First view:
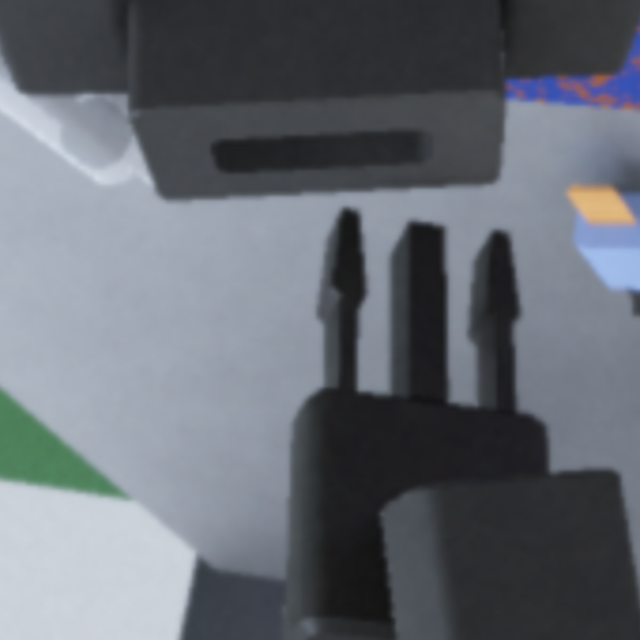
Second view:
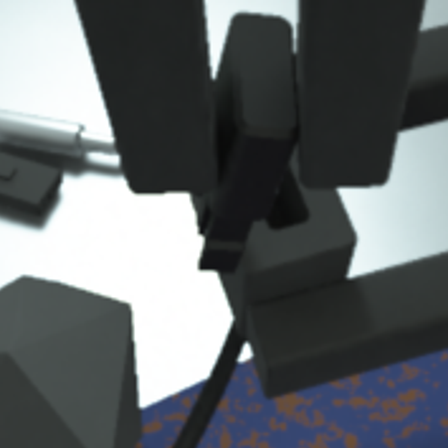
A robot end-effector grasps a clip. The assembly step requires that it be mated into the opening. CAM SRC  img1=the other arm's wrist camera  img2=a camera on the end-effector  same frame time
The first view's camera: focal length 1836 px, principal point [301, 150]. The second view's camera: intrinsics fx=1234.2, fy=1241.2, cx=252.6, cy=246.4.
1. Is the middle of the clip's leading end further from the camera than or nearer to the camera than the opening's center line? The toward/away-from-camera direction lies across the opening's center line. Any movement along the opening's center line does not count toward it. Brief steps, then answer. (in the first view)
The first view: tip at [417, 236], opening at [322, 151]
The second view: tip at [214, 230], opening at [272, 178]
Let g be the gap along the axis, d the offset away from the first view's camera, and s the offset to the right in the first view
s ≈ 8.6 mm
In the first view it looks 8.5 mm out along the axis: 0.92 g + 0.4 d - 0.01 s = 8.5
In the second view it looks -8.6 mm across the axis (right is positive): -0.91 d + 0.42 s = -8.6
Solving: g = 3.5 mm, d = 13.4 mm
=> Further
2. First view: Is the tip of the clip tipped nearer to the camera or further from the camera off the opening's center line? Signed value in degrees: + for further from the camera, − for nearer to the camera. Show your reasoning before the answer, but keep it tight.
If it were straight, the clip would be seen about 69° from end-on
It's seen about 59° from end-on
Its back end leans 69 - 59 = 10° nearer to the camera, so its tip points further from the camera
=> 10
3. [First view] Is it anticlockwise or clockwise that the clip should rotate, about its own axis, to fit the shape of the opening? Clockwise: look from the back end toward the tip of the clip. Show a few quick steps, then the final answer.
Across its tip, its midline runs from [333, 223] to [500, 248]
Matched to the opening, that would run from [331, 237] to [505, 235]
So it's rolled about 17° clockwise
=> Anticlockwise
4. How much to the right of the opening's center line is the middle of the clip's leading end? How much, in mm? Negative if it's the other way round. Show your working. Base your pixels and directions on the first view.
Tip at [417, 236], opening at [322, 151]
Gap along the axis ≈ 3.5 mm
Pushed straight in, it lands at [416, 202]
Its miss has a component of 91.1 px to the right
Scale that way ≈ 10.59 px/mm
Offset = 91.1 / 10.59 = 8.6 mm
=> 8.6
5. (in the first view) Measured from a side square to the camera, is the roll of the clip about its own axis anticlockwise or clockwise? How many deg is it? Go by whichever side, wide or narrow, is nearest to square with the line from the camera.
Clockwise, 16 degrees
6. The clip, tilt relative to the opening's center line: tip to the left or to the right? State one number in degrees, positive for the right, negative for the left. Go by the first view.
3
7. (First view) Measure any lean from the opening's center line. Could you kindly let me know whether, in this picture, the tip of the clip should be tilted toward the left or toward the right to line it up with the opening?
The tip should be tilted toward the left.
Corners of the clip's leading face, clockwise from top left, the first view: [341, 206], [511, 231], [490, 264], [325, 240]
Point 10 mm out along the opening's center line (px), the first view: [325, 254]
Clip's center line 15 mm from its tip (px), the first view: [418, 375]
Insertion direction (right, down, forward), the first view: [-0.03, -0.92, 0.40]
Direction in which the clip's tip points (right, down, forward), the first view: [0.03, -0.83, 0.55]
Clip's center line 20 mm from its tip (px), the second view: [236, 159]
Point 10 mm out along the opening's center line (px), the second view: [275, 148]
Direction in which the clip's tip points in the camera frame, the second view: [-0.20, 0.53, 0.82]
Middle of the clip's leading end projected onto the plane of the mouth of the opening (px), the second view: [213, 239]
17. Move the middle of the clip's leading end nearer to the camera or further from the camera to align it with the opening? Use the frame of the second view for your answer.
Further
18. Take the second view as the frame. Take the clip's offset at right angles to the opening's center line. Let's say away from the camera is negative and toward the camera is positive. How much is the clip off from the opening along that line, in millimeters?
+13.1 mm
